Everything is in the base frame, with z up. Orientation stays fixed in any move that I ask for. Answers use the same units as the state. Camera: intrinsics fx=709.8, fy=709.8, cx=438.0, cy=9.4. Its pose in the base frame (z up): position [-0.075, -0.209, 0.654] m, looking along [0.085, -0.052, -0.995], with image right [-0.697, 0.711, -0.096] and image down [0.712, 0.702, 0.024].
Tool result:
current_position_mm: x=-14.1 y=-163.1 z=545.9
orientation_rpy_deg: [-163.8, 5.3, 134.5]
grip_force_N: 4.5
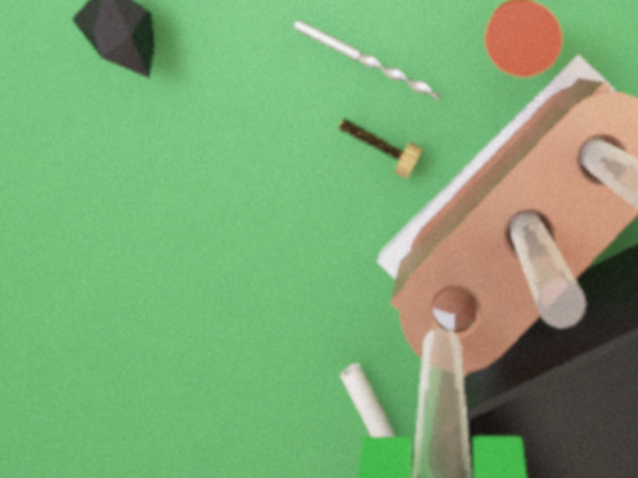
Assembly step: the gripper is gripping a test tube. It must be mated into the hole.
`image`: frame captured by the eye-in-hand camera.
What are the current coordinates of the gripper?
x=-14.1 y=-163.1 z=545.9
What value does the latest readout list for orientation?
[-163.8, 5.3, 134.5]
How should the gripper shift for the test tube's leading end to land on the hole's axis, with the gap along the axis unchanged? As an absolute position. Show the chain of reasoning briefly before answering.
Now at x=-14.1 y=-163.1 z=545.9
Move by x=-5.2 y=-0.1 z=-0.6
x: -14.1 - 5.2 = -19.3
y: -163.1 - 0.1 = -163.2
z: 545.9 - 0.6 = 545.3
=> x=-19.3 y=-163.2 z=545.3
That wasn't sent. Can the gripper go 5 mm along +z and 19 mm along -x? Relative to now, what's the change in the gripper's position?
x=-19.0 y=0.0 z=5.0
